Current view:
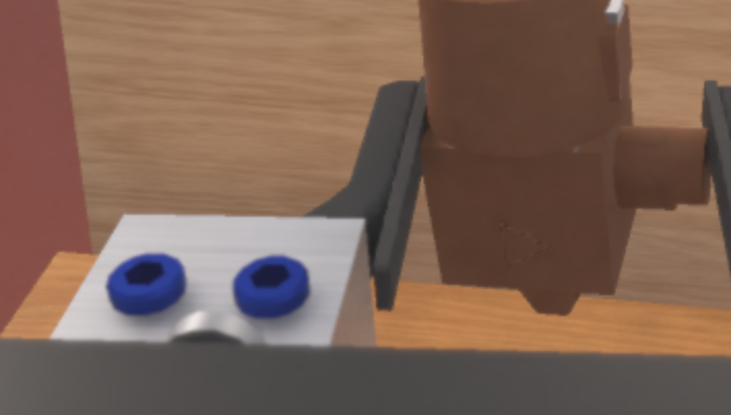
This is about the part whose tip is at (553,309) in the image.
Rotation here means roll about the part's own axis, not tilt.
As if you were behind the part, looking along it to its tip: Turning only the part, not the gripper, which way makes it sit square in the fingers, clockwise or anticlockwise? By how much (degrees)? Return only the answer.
11° anticlockwise

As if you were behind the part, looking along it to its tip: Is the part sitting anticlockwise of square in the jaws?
No

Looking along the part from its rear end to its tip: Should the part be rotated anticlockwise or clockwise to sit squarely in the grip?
Anticlockwise
